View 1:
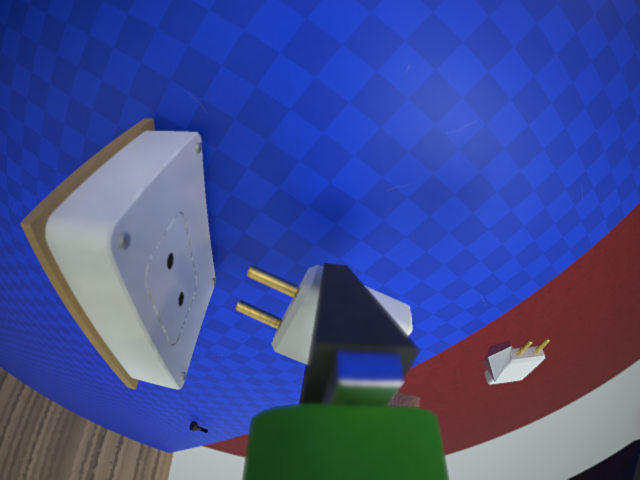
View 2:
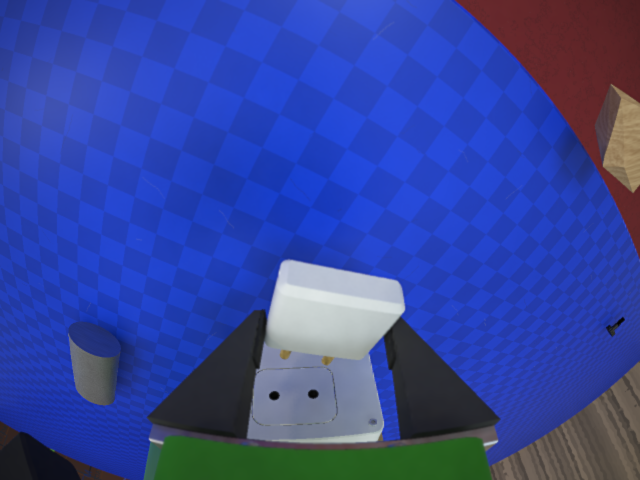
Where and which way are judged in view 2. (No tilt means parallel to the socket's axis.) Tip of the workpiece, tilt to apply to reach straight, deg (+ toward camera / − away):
12°
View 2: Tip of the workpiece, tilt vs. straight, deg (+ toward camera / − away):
-12°
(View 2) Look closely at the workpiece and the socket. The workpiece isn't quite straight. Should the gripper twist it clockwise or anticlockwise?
anticlockwise
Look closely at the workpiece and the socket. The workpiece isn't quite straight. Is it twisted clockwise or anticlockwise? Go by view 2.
clockwise
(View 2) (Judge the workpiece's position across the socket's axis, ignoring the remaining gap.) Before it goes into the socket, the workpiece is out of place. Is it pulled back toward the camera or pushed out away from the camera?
Pushed out
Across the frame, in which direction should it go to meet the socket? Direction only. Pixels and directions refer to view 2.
left
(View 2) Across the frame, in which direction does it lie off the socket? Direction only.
right
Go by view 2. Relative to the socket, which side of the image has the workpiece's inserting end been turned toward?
Left
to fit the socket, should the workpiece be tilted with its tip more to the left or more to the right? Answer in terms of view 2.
right
